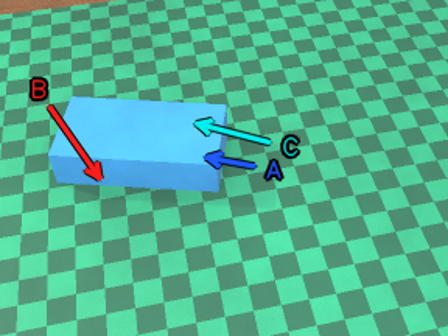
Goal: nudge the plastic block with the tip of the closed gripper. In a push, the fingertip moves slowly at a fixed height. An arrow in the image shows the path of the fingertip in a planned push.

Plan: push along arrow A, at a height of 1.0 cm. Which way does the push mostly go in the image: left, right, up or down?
left

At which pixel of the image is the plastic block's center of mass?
[143, 143]

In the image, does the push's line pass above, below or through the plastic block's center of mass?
Through it

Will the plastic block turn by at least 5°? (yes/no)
no
